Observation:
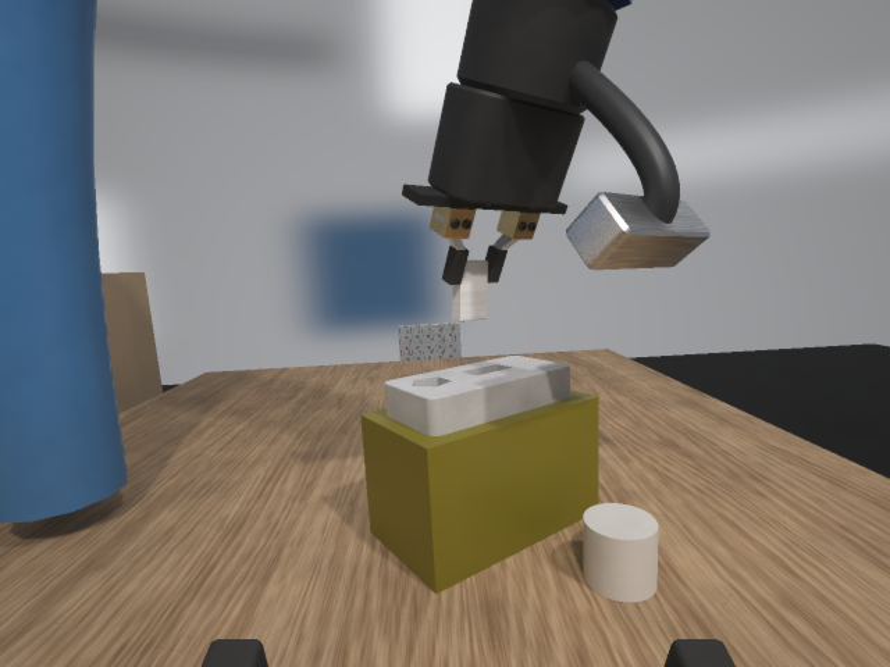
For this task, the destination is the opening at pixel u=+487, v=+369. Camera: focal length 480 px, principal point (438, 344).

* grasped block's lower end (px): (469, 319)
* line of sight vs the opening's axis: 77.4°
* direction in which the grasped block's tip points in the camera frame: [-0.01, 0.98, 0.21]
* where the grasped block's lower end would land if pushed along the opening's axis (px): (471, 365)
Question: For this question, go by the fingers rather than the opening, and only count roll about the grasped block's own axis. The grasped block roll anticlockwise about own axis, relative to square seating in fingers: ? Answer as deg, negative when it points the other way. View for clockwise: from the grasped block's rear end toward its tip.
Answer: 0.0
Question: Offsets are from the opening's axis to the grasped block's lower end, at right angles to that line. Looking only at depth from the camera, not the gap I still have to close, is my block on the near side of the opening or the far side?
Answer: It's on the far side.
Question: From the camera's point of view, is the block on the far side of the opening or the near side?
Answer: The far side
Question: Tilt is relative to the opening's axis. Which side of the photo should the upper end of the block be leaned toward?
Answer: The left.
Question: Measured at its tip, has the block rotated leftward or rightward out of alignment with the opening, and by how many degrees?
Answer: Leftward, 3.9°
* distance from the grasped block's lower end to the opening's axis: 16.3 mm
